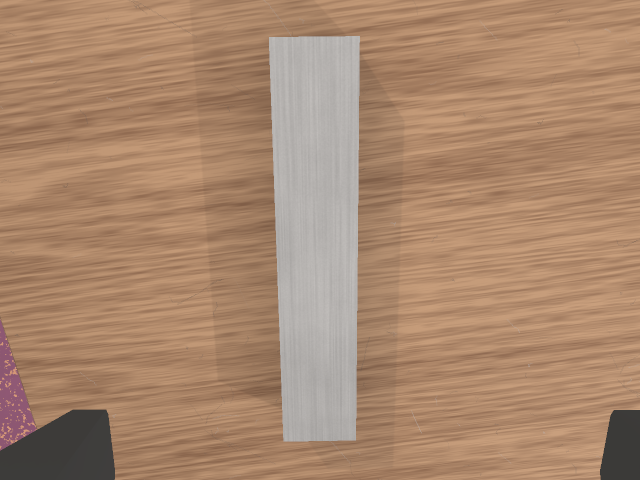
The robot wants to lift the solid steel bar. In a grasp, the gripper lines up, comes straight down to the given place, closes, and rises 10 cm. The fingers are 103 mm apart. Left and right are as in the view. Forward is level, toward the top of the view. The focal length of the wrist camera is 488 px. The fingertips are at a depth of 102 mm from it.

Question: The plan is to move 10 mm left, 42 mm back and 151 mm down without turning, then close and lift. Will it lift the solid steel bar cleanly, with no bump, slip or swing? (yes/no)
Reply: no

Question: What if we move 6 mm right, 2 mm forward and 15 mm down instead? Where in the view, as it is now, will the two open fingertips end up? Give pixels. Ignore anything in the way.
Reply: (159, 394) and (594, 394)

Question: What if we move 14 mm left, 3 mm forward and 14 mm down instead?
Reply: (73, 393) and (515, 394)
